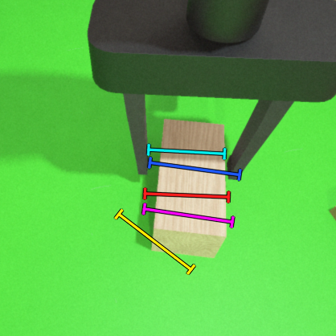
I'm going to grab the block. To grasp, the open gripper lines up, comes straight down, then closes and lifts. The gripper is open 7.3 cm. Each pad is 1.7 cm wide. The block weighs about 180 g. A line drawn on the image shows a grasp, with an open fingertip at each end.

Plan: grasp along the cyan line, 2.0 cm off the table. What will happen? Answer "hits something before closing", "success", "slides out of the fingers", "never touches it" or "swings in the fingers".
success
